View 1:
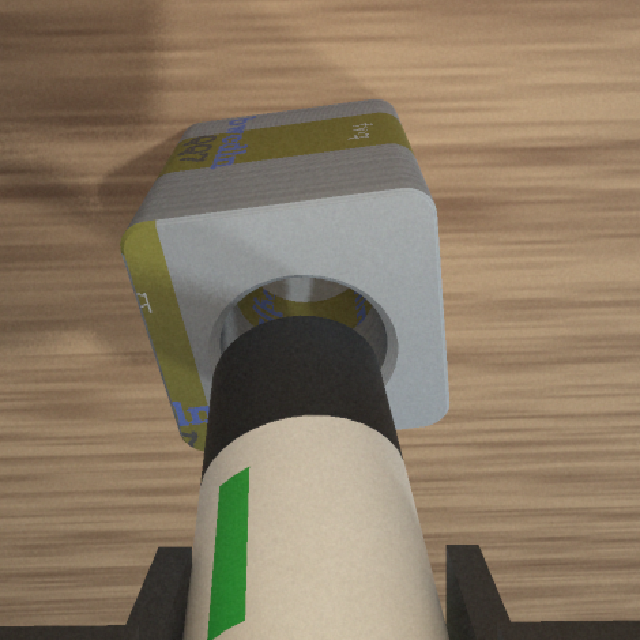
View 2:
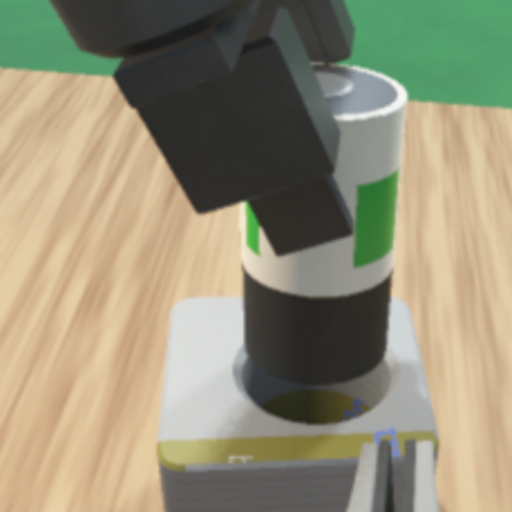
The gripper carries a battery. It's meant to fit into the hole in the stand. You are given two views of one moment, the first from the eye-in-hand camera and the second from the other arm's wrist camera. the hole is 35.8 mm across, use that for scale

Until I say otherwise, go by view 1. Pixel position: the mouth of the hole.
x=303, y=353

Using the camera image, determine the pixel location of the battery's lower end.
x=297, y=382

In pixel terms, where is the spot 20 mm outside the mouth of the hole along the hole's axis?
x=301, y=435

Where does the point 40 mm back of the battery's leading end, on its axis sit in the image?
x=313, y=614

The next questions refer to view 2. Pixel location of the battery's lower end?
x=316, y=344

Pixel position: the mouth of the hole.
x=317, y=367

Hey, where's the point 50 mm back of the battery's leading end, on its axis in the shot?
x=321, y=141

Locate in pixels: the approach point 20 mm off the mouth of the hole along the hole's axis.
x=319, y=300

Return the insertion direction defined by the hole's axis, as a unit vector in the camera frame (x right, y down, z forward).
[-0.10, 0.77, 0.63]

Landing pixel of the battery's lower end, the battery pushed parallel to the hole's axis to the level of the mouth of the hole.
x=315, y=370

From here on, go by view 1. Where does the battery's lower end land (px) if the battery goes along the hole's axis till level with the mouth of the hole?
x=298, y=352

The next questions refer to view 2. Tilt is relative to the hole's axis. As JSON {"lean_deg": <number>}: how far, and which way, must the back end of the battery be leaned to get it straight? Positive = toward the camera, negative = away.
{"lean_deg": 4.7}

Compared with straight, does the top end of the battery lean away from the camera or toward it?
away

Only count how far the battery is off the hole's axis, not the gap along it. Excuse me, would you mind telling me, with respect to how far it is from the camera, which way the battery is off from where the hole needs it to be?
Too near the camera
